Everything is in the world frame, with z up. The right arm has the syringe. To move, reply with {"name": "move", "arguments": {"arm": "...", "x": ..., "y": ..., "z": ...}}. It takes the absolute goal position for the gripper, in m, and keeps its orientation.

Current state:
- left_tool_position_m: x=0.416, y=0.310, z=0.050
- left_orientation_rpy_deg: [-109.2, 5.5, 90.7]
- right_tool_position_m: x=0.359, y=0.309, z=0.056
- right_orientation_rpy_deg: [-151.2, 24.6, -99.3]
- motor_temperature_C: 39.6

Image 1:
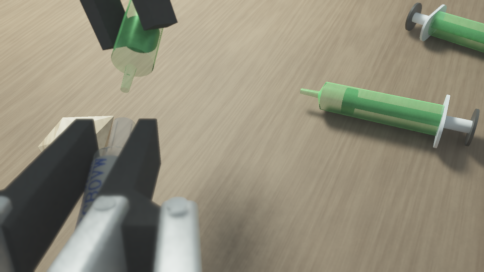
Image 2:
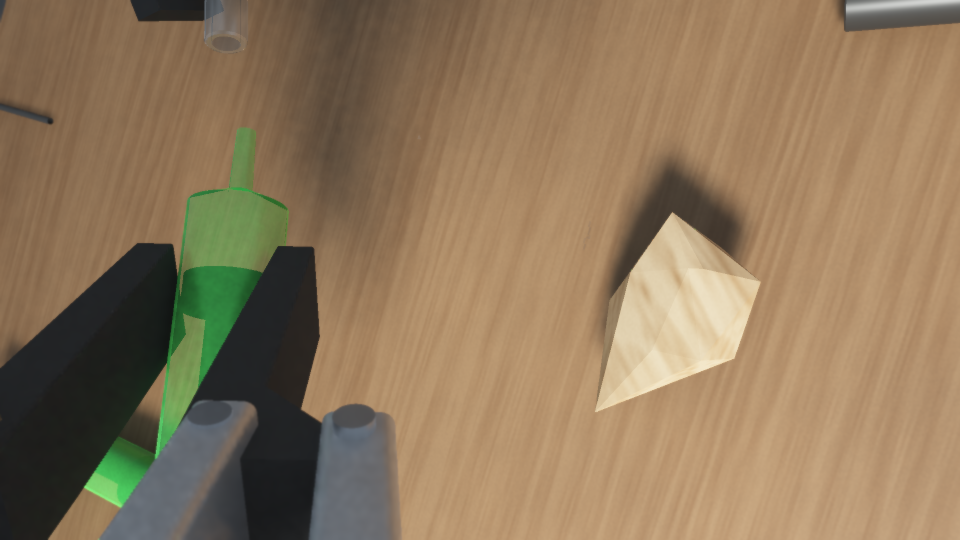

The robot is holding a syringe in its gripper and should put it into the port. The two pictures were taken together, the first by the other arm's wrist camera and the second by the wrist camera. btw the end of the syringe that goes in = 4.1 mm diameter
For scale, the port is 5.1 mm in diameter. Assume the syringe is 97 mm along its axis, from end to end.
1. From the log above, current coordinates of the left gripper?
x=0.416, y=0.310, z=0.050

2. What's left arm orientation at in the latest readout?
[-109.2, 5.5, 90.7]
